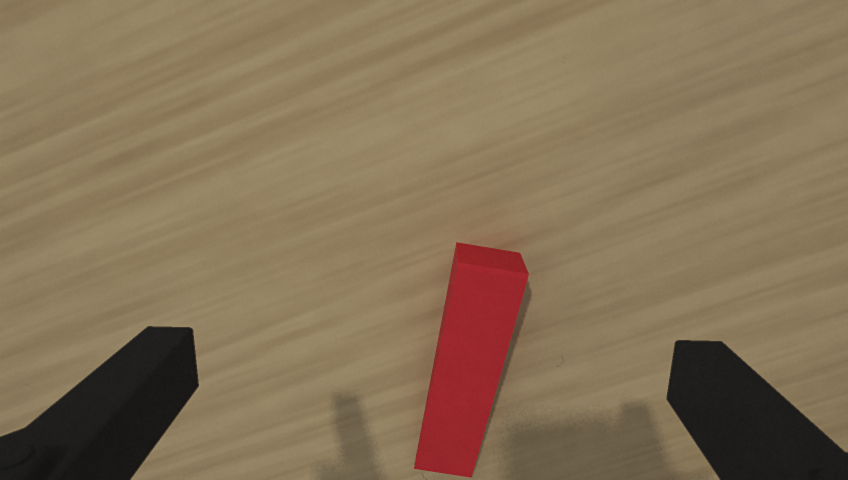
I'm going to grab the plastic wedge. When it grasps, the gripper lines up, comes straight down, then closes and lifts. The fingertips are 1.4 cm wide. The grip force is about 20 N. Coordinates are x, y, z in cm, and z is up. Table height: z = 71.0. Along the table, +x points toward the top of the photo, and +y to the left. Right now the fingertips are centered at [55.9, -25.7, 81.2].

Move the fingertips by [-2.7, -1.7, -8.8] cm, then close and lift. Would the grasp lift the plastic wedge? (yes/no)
yes

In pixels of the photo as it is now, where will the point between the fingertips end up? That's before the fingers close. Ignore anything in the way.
[482, 312]
